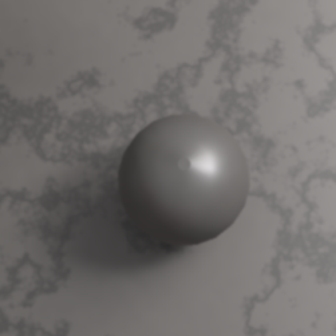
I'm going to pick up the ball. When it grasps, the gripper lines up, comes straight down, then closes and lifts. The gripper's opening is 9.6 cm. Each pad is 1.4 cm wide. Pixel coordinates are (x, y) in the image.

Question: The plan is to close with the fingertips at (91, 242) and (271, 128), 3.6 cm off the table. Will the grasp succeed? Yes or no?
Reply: Yes
